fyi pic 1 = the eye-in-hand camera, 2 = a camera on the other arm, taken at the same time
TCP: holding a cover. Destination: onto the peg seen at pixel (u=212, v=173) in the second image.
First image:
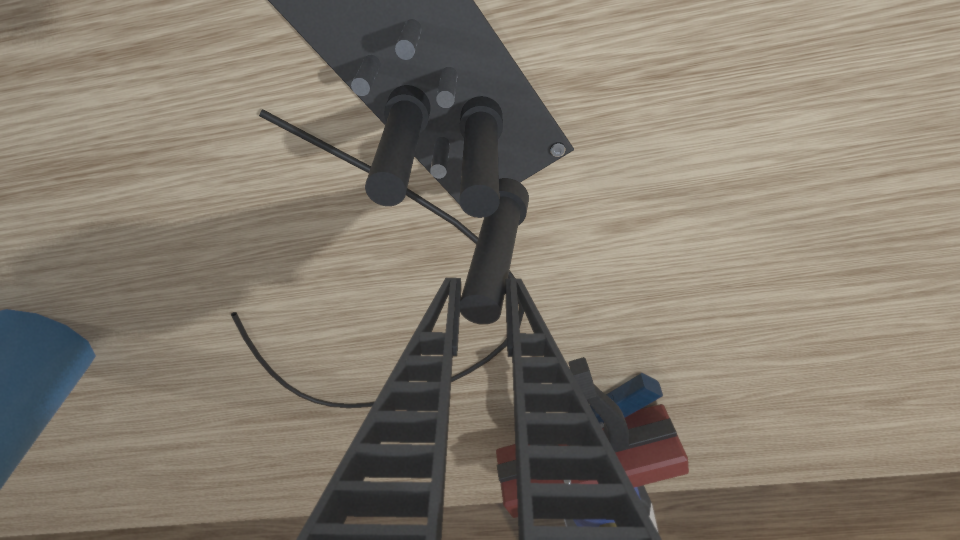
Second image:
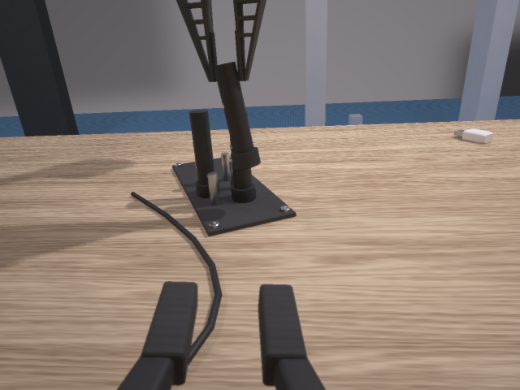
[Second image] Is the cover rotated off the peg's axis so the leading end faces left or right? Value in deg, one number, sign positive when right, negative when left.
+8

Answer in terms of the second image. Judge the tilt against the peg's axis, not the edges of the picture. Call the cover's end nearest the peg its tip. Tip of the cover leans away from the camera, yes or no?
No

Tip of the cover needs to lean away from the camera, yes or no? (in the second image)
Yes

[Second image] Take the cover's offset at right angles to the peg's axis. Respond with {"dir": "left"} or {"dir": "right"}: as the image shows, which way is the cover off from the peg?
{"dir": "right"}

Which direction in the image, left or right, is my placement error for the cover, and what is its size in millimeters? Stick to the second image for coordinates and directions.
Right, 23.8 mm

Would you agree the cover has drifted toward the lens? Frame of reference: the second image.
Yes

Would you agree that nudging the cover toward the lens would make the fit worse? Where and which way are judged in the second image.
Yes

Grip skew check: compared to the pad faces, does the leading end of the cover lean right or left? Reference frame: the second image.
Right
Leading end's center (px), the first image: (506, 196)
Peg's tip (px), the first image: (438, 171)
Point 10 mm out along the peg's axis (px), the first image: (436, 185)
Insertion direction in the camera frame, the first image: [0.01, -0.68, 0.74]
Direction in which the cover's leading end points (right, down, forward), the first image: [0.17, -0.66, 0.73]
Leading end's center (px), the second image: (247, 165)
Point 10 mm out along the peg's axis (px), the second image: (210, 159)
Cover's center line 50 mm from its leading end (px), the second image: (229, 85)
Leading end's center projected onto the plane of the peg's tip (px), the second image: (248, 178)
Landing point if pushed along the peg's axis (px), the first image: (506, 184)

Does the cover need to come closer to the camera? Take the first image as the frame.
Yes.

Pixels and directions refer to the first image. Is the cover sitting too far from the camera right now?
Yes
